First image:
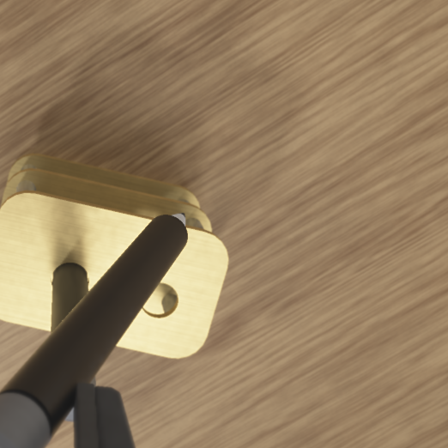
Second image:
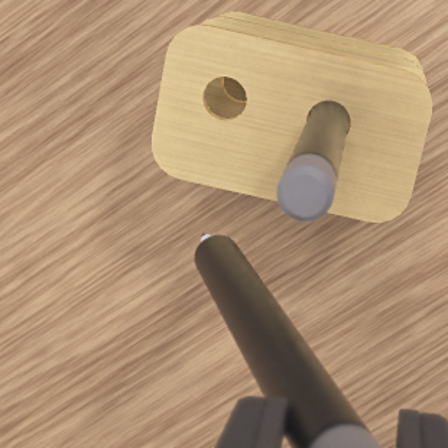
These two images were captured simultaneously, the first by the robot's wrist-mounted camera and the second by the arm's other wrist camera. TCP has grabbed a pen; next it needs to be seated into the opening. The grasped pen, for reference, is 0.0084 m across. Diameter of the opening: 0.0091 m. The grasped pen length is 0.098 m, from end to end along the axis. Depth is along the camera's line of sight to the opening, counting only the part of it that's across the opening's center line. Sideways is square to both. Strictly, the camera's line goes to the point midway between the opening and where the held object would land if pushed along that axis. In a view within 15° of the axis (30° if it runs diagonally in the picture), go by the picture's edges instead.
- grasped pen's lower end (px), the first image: (183, 214)
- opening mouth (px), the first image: (159, 300)
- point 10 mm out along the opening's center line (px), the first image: (164, 317)
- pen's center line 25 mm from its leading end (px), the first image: (153, 251)
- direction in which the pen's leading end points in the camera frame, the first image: [0.38, -0.23, 0.89]
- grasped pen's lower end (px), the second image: (204, 235)
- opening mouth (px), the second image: (224, 98)
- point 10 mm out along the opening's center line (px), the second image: (216, 106)
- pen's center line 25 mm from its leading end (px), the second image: (228, 275)
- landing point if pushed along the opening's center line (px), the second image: (215, 216)
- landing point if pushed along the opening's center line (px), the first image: (175, 198)
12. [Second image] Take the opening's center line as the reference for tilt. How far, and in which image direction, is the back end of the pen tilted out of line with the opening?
21° to the right
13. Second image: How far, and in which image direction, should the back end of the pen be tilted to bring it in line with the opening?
21° to the left
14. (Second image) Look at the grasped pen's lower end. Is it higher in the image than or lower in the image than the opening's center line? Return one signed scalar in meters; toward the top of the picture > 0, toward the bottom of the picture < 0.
-0.025
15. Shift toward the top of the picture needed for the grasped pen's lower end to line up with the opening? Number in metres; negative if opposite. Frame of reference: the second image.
0.025
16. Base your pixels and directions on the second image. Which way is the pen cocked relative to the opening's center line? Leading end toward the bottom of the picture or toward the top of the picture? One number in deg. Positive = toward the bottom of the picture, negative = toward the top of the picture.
1
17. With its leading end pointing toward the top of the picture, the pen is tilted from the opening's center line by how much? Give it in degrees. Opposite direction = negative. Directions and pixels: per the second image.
-1
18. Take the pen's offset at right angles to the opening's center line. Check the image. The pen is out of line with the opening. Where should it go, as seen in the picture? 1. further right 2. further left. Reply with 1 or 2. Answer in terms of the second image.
1
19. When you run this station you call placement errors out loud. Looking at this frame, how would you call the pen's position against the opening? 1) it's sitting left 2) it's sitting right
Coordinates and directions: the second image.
1
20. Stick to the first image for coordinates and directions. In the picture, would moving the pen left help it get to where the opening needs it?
Yes
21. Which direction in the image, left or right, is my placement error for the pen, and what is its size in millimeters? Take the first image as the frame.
Right, 12 mm
